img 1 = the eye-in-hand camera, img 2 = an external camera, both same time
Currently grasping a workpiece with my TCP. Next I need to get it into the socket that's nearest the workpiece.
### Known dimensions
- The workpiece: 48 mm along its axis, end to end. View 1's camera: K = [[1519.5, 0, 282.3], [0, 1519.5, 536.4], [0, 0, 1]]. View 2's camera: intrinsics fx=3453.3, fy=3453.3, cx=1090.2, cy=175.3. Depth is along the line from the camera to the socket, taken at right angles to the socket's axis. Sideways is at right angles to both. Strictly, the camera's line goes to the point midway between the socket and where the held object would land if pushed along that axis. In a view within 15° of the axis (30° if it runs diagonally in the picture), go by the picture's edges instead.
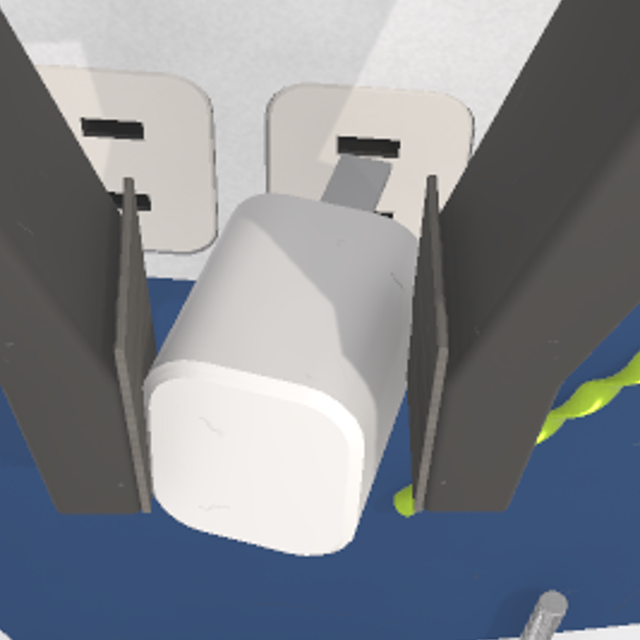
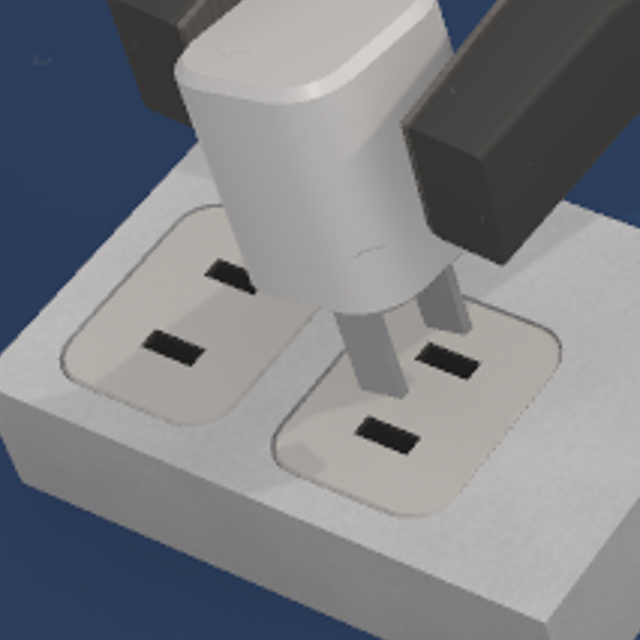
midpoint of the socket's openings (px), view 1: [365, 184]
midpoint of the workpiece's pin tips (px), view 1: [363, 203]
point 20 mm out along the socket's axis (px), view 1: [354, 303]
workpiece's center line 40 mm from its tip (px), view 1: [269, 419]
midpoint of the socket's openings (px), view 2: [418, 397]
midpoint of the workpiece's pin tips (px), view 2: [418, 361]
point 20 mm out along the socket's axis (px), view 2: [384, 289]
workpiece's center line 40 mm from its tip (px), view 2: [322, 83]
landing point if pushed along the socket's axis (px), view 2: [426, 387]
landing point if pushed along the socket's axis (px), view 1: [366, 174]
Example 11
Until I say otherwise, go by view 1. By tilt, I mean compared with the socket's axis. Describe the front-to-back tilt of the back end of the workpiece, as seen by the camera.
Leaning toward the camera
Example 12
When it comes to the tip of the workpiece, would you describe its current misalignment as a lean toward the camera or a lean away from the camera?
Away
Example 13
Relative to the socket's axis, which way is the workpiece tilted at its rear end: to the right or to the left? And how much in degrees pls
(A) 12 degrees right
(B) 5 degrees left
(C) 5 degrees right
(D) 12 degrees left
D
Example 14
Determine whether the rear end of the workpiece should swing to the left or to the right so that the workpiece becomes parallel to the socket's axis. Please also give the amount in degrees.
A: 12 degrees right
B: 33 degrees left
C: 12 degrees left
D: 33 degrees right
A
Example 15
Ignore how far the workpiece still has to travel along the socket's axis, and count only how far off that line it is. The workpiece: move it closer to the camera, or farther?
Farther
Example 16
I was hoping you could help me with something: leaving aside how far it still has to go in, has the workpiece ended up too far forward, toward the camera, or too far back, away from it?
forward
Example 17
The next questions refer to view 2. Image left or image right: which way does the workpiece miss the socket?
Image right
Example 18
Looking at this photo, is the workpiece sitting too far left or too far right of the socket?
It's sitting too far right.
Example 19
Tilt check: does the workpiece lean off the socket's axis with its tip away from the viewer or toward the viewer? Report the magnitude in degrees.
toward, 14 degrees
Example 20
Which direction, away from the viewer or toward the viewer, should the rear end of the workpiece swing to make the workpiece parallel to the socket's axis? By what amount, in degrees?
toward, 14 degrees
